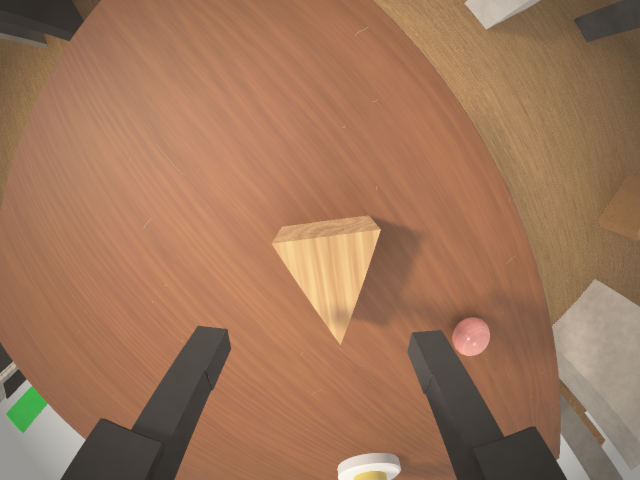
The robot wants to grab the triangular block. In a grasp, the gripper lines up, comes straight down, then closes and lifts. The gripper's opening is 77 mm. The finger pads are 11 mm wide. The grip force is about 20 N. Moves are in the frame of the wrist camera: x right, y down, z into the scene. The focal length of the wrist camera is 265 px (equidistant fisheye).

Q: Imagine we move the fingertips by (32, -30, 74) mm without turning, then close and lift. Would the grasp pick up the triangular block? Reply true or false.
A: false
